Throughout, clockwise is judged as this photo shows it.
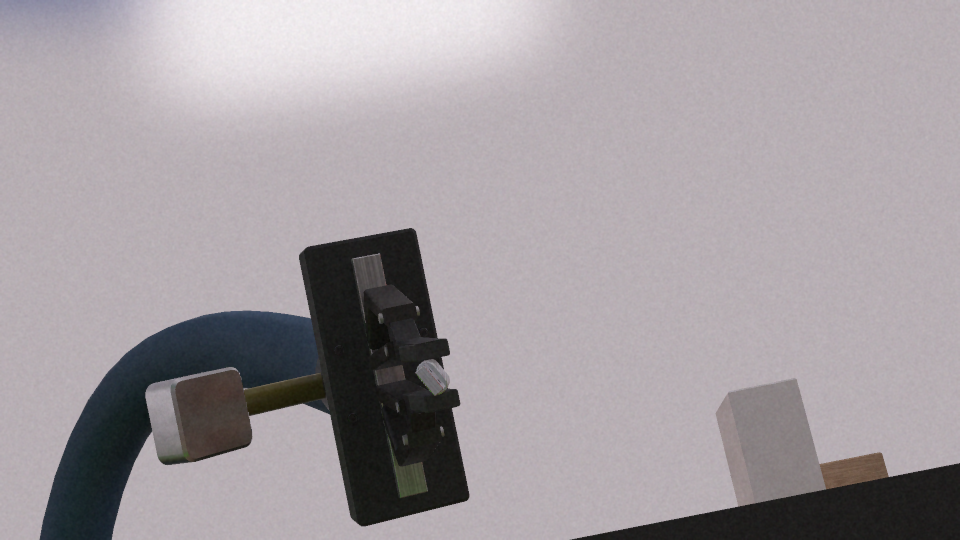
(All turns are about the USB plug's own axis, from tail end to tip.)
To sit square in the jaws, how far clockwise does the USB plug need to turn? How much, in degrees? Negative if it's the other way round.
29
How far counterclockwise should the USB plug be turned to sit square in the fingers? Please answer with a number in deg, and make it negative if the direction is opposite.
-29
